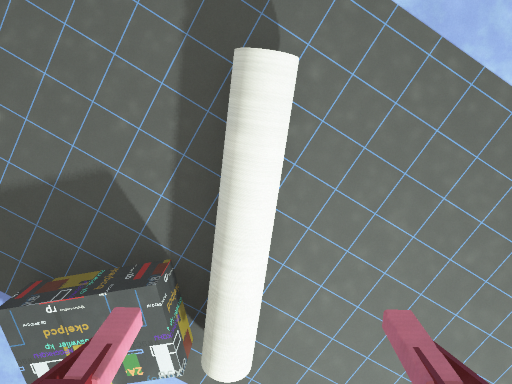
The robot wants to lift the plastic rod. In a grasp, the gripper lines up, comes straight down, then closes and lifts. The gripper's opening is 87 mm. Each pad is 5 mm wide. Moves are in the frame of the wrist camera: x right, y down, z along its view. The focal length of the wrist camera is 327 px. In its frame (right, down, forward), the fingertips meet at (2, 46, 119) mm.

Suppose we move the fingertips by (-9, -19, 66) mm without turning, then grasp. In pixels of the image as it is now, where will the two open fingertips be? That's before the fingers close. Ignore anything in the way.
(166, 239) and (321, 240)

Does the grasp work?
No.
